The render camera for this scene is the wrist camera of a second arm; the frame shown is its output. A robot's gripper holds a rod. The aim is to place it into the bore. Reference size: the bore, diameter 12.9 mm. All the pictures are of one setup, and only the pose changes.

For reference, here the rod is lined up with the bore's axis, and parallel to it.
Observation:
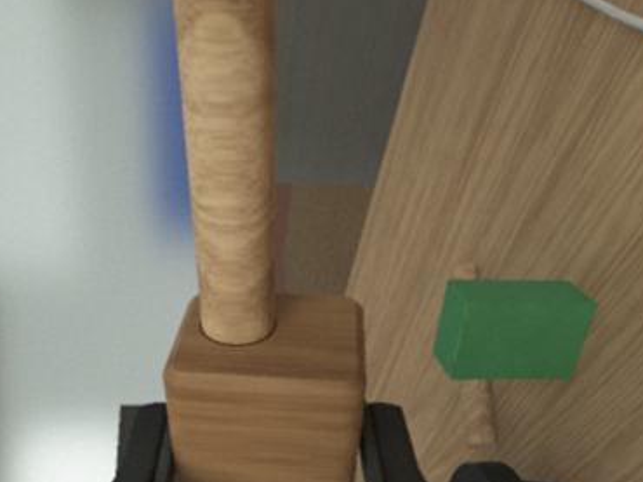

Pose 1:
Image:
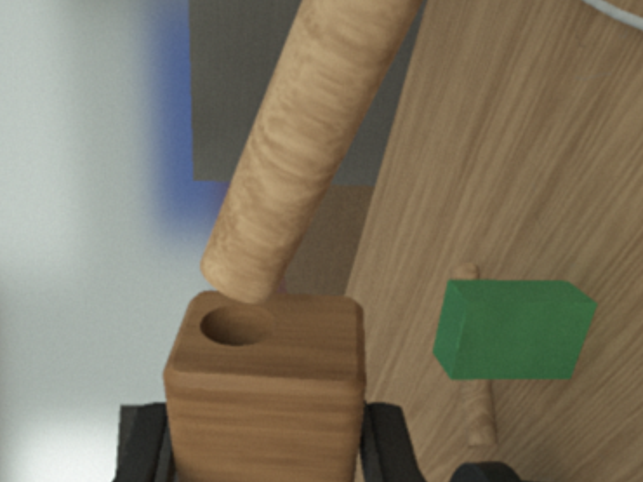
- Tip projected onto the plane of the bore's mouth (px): [240, 337]

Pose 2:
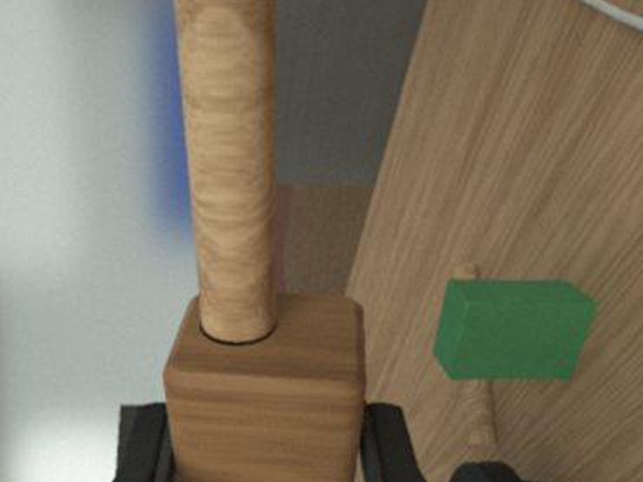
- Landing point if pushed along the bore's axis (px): [238, 324]

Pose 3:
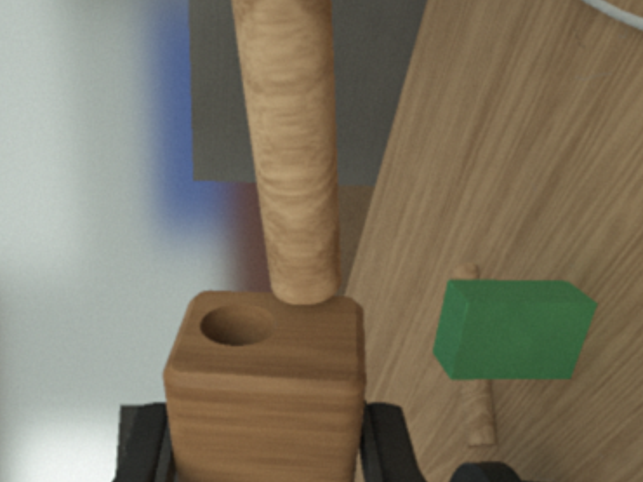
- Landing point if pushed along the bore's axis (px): [305, 298]
